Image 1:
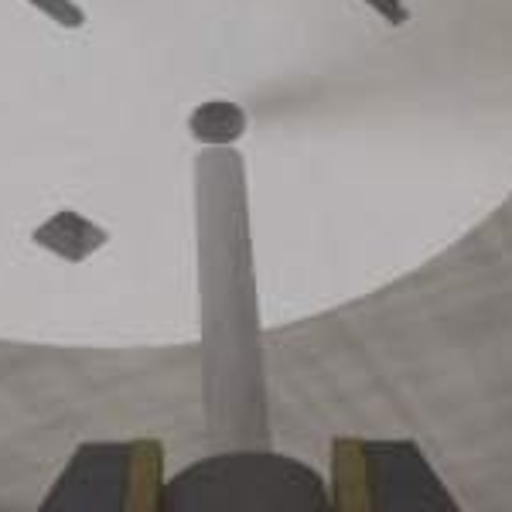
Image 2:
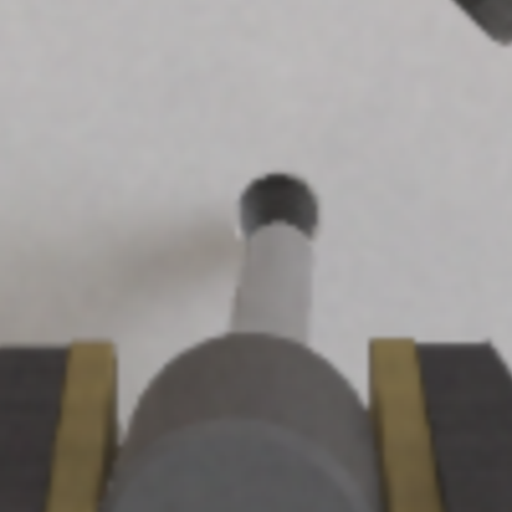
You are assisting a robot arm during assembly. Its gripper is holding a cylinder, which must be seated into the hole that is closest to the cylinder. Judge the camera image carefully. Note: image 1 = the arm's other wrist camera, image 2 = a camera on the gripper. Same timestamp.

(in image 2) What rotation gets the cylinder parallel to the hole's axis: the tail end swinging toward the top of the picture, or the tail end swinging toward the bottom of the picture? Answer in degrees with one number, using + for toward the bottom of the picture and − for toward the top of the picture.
0
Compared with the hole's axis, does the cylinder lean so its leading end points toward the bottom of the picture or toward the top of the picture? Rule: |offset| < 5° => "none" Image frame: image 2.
none
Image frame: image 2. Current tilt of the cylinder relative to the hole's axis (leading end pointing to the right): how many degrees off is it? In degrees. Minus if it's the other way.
4
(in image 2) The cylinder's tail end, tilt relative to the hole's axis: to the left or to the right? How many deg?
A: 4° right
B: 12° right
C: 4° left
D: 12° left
C
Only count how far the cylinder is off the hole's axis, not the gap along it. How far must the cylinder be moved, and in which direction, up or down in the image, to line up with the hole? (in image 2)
1.2 mm up
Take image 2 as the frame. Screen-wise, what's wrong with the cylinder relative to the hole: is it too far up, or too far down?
It's too far down on the screen.
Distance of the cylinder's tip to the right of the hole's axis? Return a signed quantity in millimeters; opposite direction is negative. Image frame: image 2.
-0.1
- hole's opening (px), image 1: [219, 125]
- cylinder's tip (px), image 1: [218, 163]
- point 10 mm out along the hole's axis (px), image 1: [217, 198]
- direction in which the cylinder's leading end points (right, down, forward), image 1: [-0.08, -0.63, 0.77]
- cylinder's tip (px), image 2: [278, 258]
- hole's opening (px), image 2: [277, 215]
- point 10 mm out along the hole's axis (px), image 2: [281, 253]
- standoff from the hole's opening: 6.7 mm
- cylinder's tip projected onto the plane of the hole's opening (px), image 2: [276, 232]
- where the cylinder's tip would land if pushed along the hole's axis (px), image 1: [219, 115]
